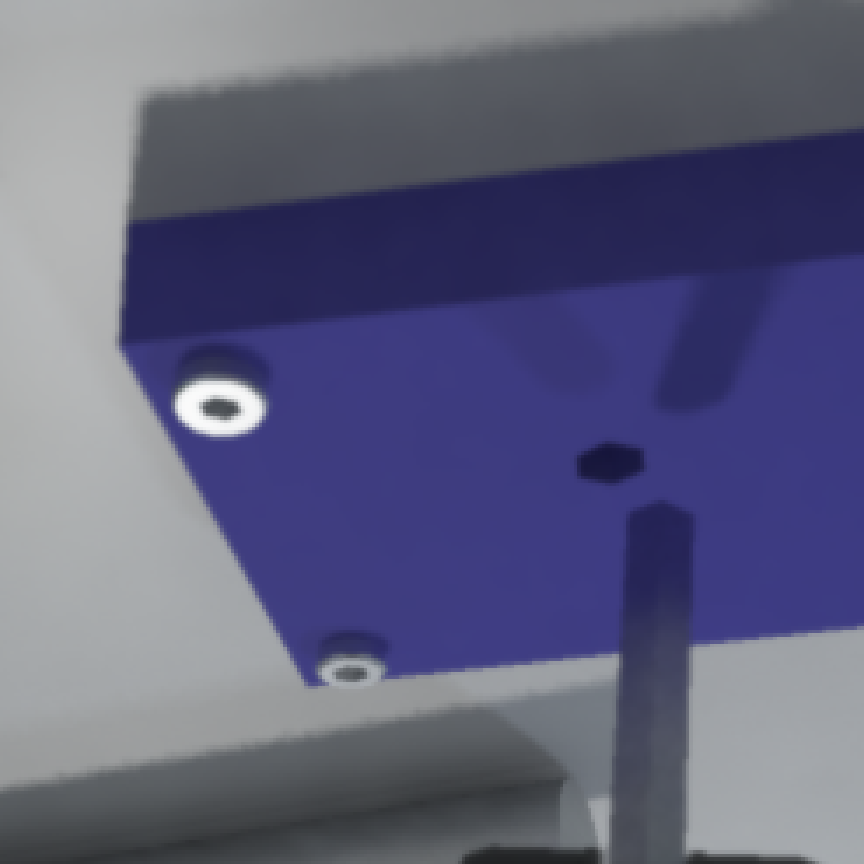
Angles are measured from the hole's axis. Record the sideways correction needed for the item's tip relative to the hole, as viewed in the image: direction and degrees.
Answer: Left, 6°
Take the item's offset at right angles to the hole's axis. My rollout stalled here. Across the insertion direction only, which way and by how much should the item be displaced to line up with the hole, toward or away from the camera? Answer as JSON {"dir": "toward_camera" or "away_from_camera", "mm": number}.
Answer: {"dir": "away_from_camera", "mm": 0.9}
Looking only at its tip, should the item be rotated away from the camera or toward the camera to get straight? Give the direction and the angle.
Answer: Toward the camera, 13°
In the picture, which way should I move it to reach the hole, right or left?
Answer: left
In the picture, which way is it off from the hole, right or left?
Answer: right
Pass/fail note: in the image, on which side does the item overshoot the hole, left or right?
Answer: Right
